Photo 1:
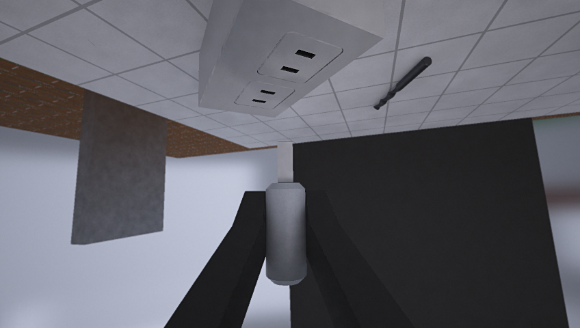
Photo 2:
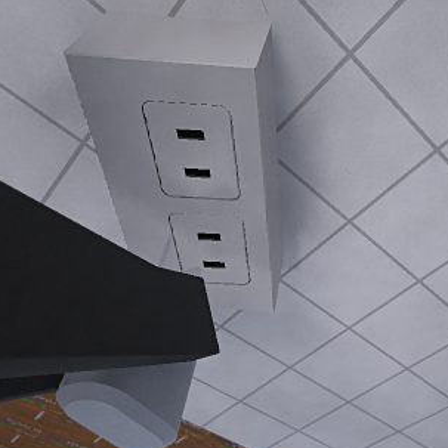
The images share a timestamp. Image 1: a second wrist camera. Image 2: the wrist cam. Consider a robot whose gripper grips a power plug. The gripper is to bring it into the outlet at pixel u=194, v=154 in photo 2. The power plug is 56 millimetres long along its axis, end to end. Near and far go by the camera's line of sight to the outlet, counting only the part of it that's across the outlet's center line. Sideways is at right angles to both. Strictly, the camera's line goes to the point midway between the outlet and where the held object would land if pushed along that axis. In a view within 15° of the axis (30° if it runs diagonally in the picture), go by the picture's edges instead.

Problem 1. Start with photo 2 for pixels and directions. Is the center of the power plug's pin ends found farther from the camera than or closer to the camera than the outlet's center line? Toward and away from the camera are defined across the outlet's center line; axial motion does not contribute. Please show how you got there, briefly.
Photo 2: leading end at [177, 254], outlet at [194, 154]
Photo 1: leading end at [284, 144], outlet at [297, 62]
Let g be the gap along the axis, d the offset away from photo 2's camera, and s the offset to the right in photo 2
s ≈ 6.1 mm
In photo 2 it looks 27.0 mm out along the axis: 0.54 g + 0.84 d - 0.03 s = 27.0
In photo 1 it looks 33.2 mm out along the axis: 0.86 g + 0.27 d + 0.44 s = 33.2
Solving: g = 31.7 mm, d = 12.0 mm
=> farther
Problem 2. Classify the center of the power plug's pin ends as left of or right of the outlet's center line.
right
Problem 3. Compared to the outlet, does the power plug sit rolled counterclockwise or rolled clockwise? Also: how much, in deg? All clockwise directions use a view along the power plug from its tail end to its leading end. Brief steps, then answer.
Across its leading end, its midline runs from [161, 236] to [193, 271]
Matched to the outlet, that would run from [172, 234] to [182, 273]
So it's rolled about 27° counterclockwise
=> counterclockwise, 27°
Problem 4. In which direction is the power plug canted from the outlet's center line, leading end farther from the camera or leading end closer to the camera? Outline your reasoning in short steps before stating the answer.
If it were straight, the power plug would be seen about 43° from end-on
It's seen about 45° from end-on
Its tail end leans 45 - 43 = 2° farther from the camera, so its leading end points closer to the camera
=> closer
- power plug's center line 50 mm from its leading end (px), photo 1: [286, 260]
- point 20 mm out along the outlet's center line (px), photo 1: [299, 108]
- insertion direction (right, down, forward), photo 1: [-0.03, -0.99, 0.14]
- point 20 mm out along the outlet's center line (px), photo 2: [178, 190]
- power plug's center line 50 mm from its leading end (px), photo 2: [124, 405]
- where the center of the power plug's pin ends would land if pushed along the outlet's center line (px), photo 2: [201, 193]
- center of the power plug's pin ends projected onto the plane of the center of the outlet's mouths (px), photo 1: [282, 77]
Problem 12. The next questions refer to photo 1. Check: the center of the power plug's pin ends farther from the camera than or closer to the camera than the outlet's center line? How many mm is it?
farther, 11.7 mm
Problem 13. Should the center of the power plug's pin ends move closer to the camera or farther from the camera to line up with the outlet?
closer
